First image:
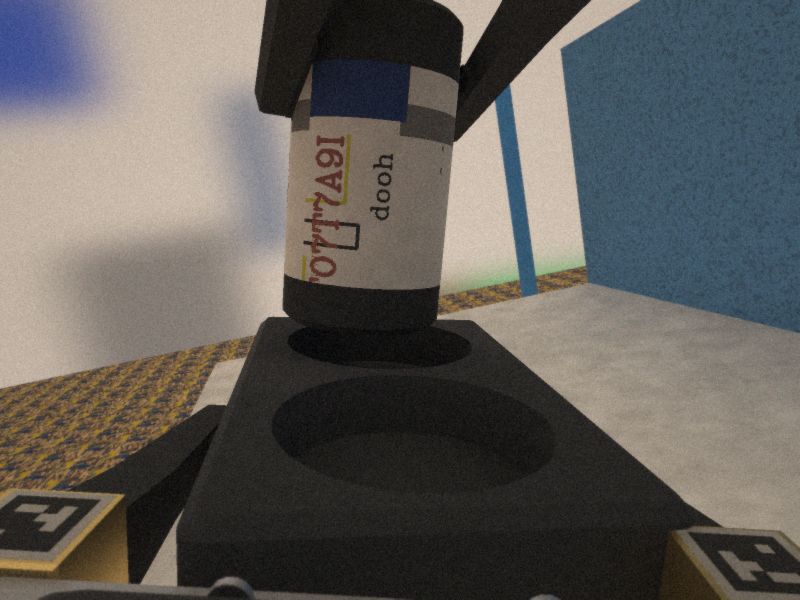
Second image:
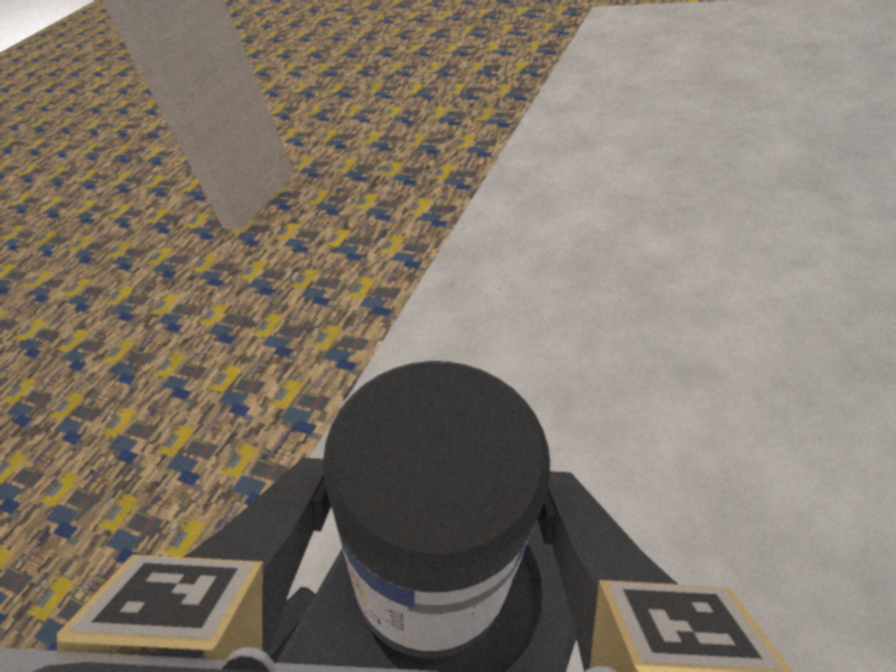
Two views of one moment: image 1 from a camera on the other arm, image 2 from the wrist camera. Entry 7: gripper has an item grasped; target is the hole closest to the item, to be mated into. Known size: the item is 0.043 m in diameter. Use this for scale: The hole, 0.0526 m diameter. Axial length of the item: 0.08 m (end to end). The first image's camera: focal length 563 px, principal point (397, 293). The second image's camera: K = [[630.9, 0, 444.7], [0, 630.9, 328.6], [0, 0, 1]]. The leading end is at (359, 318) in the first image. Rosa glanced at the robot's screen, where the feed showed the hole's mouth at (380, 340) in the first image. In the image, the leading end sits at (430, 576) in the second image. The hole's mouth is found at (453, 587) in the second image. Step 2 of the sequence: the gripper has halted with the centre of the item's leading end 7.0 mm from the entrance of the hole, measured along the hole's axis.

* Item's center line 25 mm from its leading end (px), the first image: (366, 228)
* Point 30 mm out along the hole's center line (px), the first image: (384, 236)
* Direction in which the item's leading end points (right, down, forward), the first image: [-0.08, 0.98, 0.16]
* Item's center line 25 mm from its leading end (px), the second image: (432, 547)
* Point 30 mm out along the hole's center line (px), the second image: (454, 553)
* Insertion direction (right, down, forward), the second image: [0.00, 0.61, 0.79]
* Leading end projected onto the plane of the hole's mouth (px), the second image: (431, 583)
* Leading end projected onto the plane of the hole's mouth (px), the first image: (359, 342)
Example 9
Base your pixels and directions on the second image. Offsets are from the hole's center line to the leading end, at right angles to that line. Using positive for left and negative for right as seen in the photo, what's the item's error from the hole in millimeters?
+6.5 mm
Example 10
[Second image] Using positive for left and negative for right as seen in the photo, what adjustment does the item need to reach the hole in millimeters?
-6.5 mm
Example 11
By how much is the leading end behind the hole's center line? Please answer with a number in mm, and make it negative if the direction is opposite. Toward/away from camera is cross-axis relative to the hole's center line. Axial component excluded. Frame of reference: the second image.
1.0
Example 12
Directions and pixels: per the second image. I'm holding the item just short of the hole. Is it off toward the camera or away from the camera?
It's off away from the camera.
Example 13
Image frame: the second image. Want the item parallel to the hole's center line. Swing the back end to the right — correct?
No
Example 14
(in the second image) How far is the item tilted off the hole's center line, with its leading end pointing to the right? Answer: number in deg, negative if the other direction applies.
-2
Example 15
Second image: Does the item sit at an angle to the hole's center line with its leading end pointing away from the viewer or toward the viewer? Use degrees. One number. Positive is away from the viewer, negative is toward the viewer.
0
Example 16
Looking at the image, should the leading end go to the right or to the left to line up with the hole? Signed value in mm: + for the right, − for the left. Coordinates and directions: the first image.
6.0
